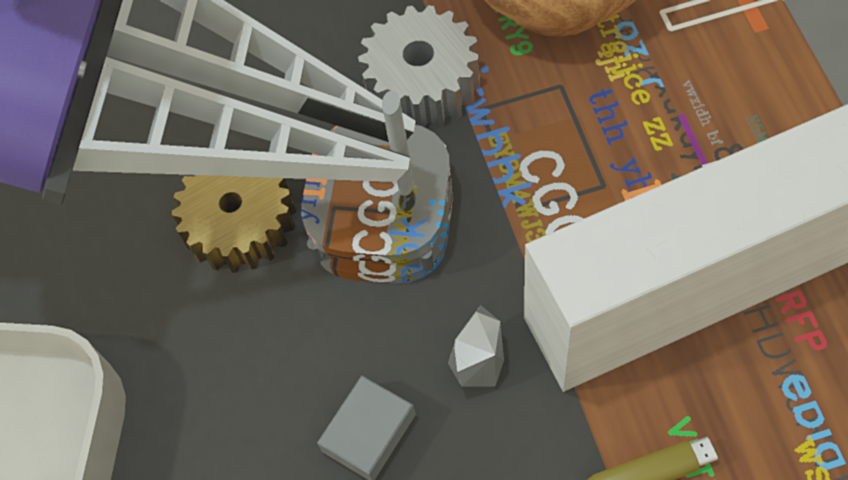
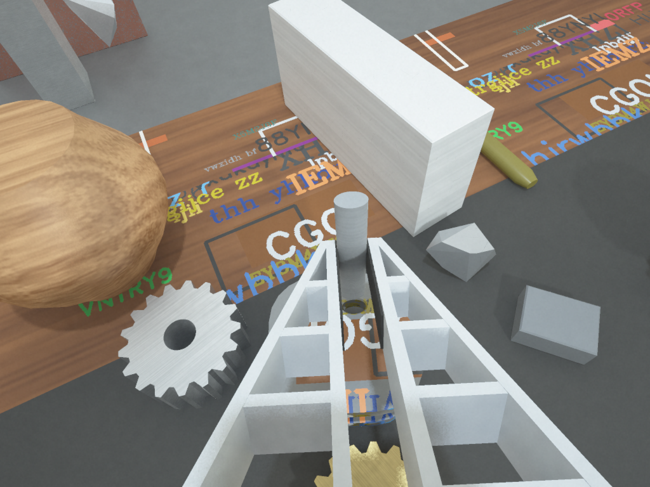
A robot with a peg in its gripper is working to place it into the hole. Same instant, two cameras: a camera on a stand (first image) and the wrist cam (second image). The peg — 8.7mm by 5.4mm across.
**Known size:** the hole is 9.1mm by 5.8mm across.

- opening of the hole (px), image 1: (406, 199)
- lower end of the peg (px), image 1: (405, 184)
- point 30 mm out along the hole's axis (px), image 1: (399, 156)
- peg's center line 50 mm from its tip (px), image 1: (391, 105)
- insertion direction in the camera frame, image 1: [0.07, 0.45, 0.89]
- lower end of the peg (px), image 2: (352, 292)
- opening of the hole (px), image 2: (353, 306)
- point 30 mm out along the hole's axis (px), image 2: (353, 265)
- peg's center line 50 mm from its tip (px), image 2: (351, 204)
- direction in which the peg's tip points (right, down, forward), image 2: [0.06, 0.55, 0.84]
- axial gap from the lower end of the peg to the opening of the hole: 10.4 mm
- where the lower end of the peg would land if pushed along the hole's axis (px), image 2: (352, 304)
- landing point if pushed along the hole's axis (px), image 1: (408, 198)
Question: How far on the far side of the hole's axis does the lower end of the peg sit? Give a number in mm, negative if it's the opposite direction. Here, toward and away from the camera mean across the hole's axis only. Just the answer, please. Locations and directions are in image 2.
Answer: 0.5
